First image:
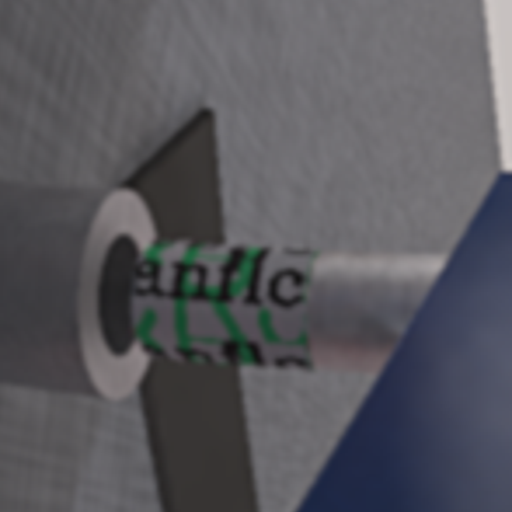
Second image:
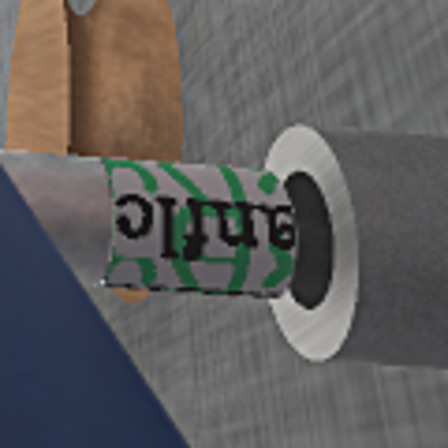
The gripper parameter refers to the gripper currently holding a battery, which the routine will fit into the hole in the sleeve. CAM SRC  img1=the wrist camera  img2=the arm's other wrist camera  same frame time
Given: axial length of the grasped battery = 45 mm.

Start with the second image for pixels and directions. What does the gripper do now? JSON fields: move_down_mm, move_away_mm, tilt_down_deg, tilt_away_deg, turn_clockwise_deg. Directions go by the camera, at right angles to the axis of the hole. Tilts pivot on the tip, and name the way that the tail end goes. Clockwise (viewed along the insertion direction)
{"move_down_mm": 0.3, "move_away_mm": 0.0, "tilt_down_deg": 0, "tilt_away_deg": 0, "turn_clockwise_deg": 0}
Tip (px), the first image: (150, 298)
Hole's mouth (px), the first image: (122, 295)
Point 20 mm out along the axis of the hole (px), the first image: (341, 310)
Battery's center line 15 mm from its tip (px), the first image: (314, 310)
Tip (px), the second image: (272, 233)
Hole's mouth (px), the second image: (302, 238)
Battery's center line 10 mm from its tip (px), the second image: (158, 225)
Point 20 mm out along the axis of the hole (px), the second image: (74, 222)
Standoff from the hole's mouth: 2.6 mm
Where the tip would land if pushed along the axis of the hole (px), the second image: (302, 235)
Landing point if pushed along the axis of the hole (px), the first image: (123, 296)
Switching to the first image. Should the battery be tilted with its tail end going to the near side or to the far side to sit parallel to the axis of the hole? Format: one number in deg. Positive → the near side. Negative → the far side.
0.0
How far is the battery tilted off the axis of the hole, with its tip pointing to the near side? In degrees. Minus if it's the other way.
0.0
